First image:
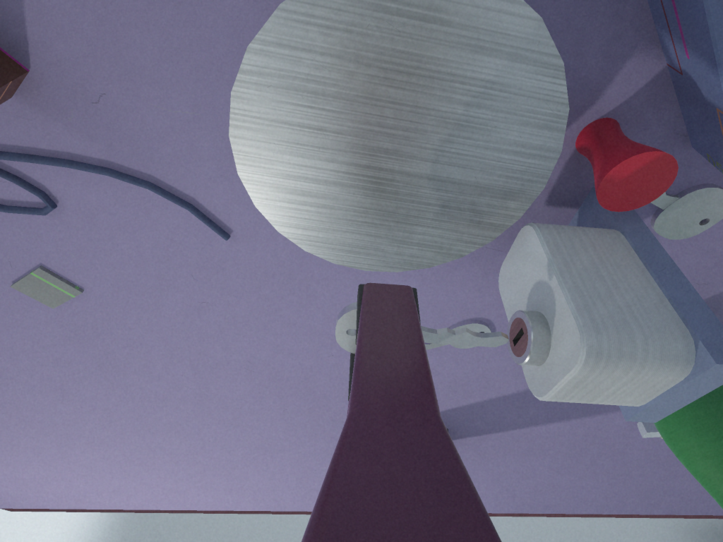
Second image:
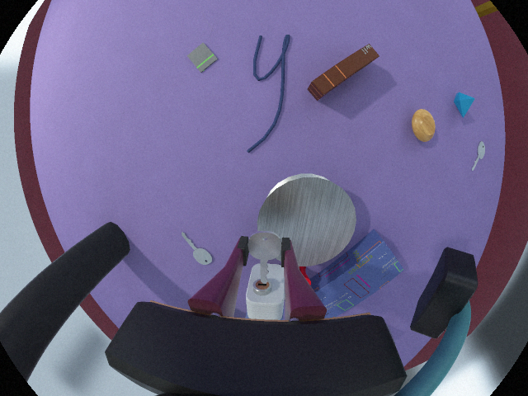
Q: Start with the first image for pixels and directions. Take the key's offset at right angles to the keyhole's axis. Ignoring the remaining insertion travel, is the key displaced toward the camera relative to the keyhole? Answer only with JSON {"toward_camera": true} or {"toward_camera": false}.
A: {"toward_camera": true}
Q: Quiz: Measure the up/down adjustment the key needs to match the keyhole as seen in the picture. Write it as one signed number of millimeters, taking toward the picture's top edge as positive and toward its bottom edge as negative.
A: +1.0 mm
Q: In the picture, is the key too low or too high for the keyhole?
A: It's too low in the picture.
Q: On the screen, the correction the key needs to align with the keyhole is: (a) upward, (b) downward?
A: (a) upward
